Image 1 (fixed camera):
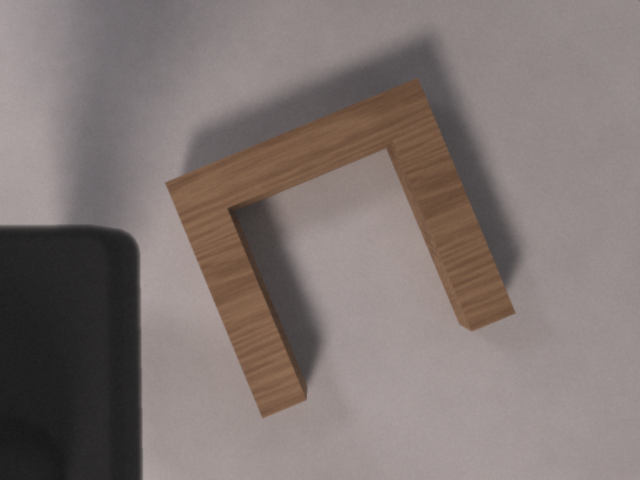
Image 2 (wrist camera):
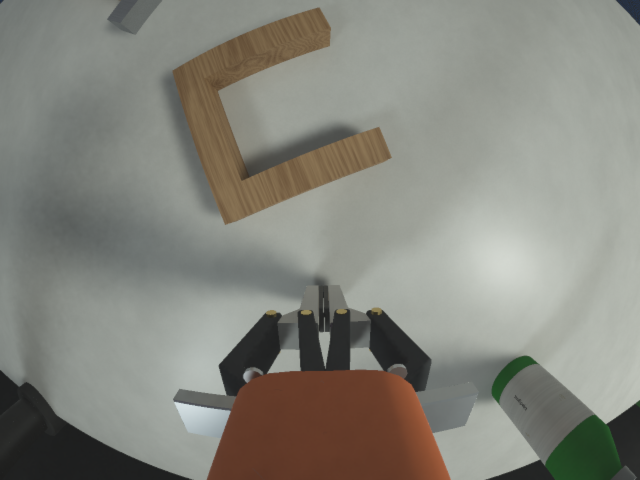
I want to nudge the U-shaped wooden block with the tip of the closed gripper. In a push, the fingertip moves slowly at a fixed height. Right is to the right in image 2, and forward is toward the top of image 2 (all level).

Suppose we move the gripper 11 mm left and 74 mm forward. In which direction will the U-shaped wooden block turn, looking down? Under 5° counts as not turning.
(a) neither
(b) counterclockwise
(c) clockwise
b

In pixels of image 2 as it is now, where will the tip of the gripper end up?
(303, 162)

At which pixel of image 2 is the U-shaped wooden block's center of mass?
(258, 116)

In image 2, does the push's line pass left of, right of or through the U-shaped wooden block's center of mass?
Right of it

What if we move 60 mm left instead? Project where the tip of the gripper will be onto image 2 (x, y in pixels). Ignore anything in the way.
(223, 294)
